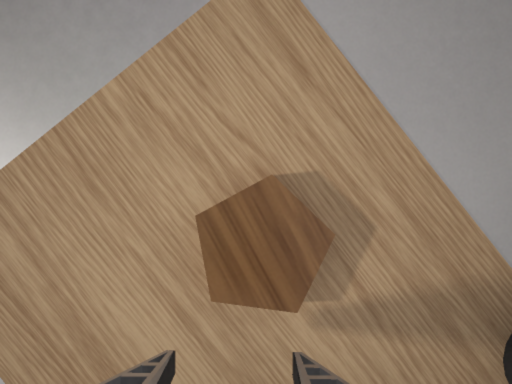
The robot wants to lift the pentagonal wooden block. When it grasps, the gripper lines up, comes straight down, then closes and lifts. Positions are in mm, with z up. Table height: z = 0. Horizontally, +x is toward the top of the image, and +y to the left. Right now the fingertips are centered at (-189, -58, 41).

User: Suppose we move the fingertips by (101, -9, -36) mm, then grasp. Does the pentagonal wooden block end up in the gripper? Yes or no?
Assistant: No

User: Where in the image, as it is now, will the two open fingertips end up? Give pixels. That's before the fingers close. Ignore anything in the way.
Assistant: (208, 152) and (300, 153)
